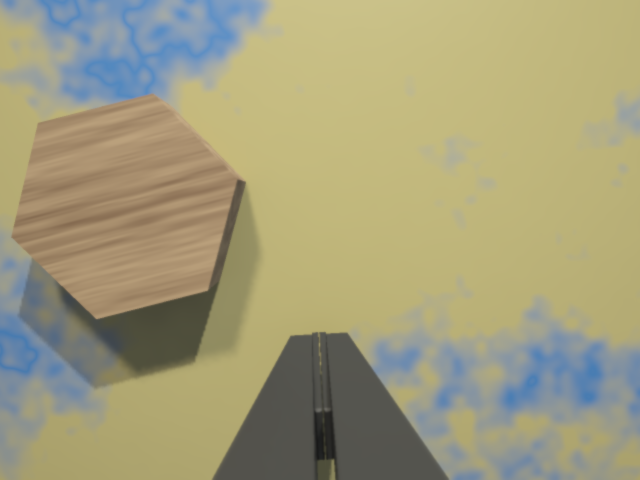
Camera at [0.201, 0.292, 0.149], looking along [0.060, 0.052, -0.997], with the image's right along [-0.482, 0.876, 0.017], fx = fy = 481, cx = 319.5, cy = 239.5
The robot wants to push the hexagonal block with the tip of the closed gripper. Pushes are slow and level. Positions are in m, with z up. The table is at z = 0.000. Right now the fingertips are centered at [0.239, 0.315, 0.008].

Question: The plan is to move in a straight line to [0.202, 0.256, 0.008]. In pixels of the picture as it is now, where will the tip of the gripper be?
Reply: [200, 145]

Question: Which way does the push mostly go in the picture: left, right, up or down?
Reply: up

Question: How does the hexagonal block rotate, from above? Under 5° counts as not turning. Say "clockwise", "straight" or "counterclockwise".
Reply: counterclockwise
